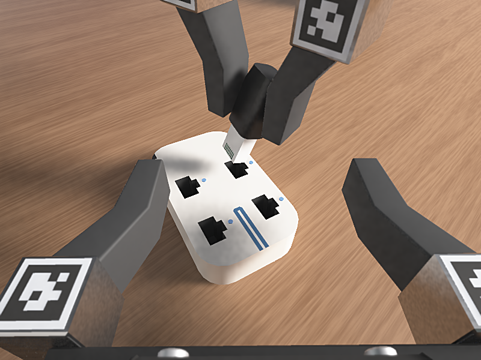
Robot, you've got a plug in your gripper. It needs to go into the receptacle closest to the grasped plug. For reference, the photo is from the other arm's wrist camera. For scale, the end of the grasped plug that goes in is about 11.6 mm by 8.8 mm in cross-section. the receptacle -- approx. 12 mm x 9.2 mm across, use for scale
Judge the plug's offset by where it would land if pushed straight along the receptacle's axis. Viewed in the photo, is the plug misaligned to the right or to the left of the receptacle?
Left

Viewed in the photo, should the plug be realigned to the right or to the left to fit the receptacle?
Right

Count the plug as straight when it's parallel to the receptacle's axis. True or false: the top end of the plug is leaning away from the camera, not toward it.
True

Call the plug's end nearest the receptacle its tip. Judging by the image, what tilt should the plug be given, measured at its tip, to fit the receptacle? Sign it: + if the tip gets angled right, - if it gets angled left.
19°
